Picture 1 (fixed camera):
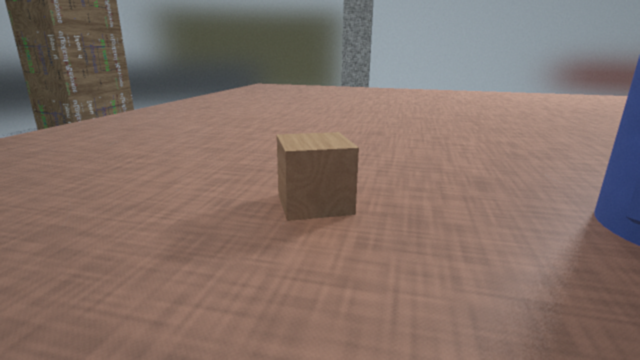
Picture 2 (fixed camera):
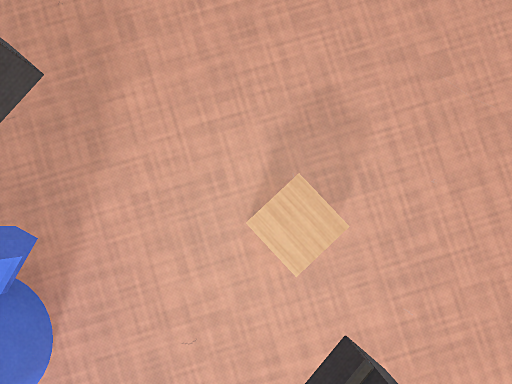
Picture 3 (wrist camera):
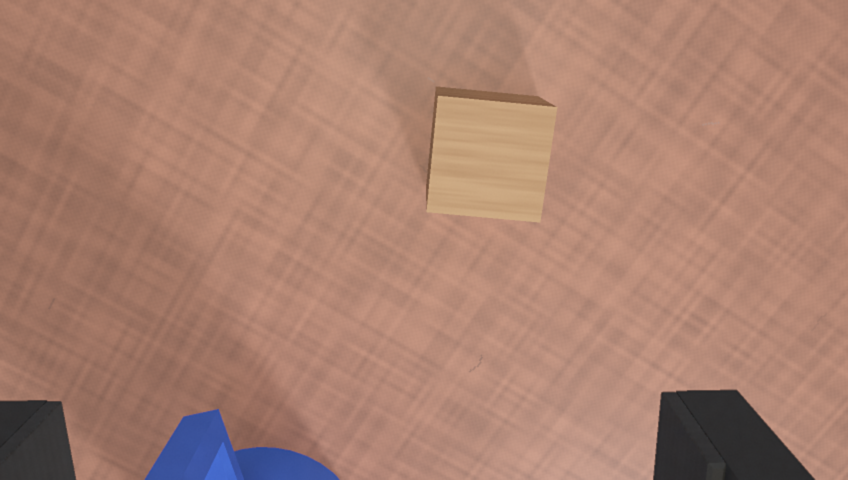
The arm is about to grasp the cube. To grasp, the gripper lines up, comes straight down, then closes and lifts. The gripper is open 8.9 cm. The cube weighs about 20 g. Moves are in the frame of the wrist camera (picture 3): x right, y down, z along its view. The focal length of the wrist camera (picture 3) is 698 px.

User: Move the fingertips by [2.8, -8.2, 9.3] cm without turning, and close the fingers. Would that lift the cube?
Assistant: Yes

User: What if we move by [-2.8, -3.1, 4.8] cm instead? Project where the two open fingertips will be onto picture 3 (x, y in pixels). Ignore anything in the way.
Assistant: [57, 259] and [457, 253]

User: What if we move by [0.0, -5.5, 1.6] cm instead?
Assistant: [121, 126] and [624, 117]
